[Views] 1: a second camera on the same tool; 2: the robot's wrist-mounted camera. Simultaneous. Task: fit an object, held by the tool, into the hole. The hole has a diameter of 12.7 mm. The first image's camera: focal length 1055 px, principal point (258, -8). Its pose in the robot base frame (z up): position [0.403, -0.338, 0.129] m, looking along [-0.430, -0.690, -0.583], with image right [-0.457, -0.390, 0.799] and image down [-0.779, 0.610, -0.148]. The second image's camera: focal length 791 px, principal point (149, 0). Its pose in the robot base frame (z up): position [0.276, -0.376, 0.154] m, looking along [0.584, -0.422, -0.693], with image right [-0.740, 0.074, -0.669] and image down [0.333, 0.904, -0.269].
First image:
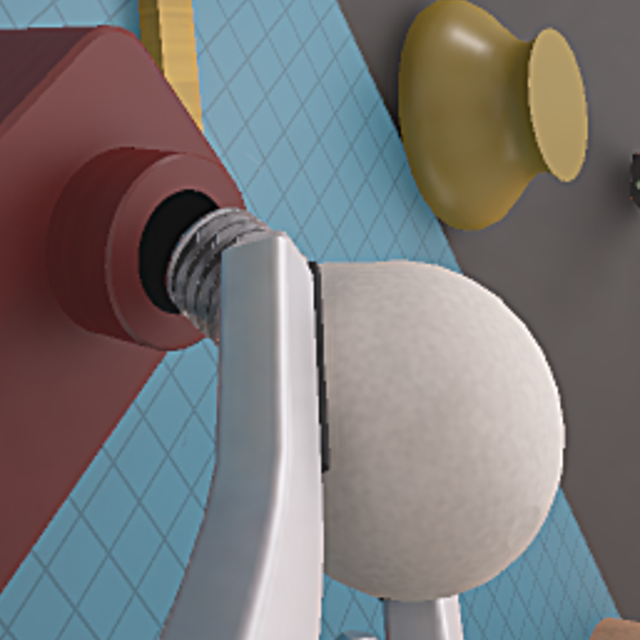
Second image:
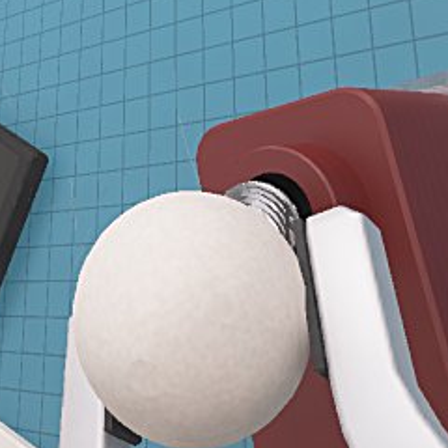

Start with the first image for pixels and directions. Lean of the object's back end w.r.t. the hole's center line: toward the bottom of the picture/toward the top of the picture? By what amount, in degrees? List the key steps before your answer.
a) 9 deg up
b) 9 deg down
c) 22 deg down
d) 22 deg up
Leading end at (212, 258)
30 mm back along its center line: (427, 443)
If it were straight, that would be at (467, 306)
The difference has a component of 144.0 px toward the bottom of the picture
At about 13.04 px/mm, that's 144.0 / 13.04 = 11.0 mm
Its back end leans asin(11.0 / 30) = 22° that way, so its leading end points toward the top of the picture
Answer: c

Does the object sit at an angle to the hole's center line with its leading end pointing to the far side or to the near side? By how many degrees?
0 deg

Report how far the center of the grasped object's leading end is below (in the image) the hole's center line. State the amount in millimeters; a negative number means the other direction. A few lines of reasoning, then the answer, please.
Leading end at (212, 258), hole at (185, 251)
Gap along the axis ≈ 4.1 mm
Pushed straight in, it lands at (184, 253)
Its miss has a component of 1.7 px toward the bottom of the picture
Scale that way ≈ 9.97 px/mm
Offset = 1.7 / 9.97 = 0.2 mm
Answer: 0.2
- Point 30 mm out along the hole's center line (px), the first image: (426, 296)
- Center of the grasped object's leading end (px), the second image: (259, 220)
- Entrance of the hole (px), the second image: (273, 217)
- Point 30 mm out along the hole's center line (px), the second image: (135, 241)
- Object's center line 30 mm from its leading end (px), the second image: (182, 326)
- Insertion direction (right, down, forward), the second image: [0.65, 0.11, 0.75]
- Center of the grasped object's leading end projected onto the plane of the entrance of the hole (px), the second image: (274, 218)
